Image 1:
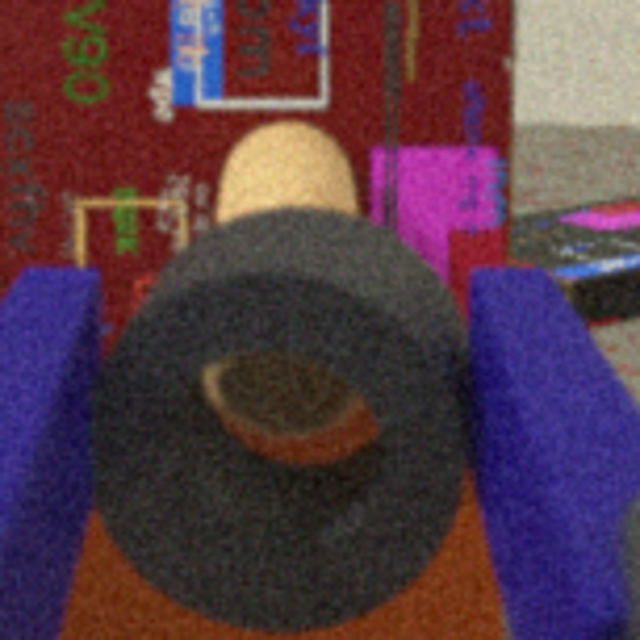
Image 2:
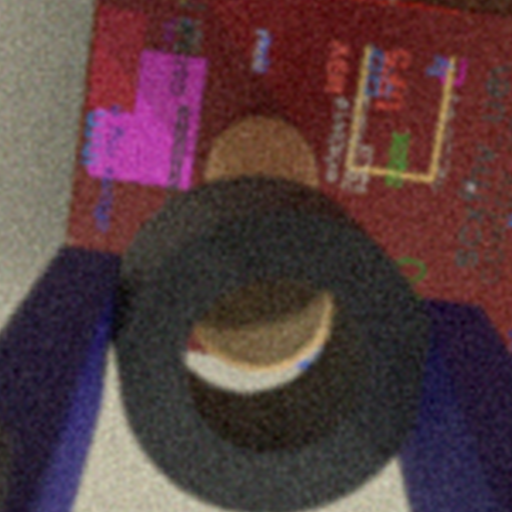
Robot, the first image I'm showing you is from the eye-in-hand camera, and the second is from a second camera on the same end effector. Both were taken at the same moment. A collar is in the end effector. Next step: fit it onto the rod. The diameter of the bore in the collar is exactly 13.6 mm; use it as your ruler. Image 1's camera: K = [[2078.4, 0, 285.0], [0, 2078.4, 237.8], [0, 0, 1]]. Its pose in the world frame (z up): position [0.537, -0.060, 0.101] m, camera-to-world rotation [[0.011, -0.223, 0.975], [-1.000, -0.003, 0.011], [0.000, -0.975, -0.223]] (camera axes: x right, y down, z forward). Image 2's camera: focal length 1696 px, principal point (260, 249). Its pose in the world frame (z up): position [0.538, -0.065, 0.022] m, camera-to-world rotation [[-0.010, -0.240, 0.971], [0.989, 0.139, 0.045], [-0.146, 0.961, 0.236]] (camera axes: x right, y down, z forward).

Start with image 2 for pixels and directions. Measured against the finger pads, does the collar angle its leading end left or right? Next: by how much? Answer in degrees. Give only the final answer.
7 degrees left
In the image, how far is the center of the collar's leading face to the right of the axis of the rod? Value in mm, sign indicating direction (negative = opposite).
-1
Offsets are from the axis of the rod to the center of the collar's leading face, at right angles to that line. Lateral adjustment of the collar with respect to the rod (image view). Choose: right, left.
Right
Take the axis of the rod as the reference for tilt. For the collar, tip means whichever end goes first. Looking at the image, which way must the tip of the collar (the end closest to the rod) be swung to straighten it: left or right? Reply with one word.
right
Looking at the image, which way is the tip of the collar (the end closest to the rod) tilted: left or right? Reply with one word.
left
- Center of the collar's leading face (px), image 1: (301, 370)
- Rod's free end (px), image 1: (288, 357)
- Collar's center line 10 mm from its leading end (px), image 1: (284, 420)
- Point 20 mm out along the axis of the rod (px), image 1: (288, 448)
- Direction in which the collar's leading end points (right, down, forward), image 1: [0.12, -0.26, 0.96]
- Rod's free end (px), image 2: (260, 304)
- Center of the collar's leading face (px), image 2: (250, 312)
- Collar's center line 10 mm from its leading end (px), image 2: (265, 344)
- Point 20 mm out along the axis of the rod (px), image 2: (260, 377)
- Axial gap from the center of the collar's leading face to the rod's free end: 3 mm
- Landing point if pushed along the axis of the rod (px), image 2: (250, 302)
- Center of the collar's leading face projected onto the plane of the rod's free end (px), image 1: (301, 358)
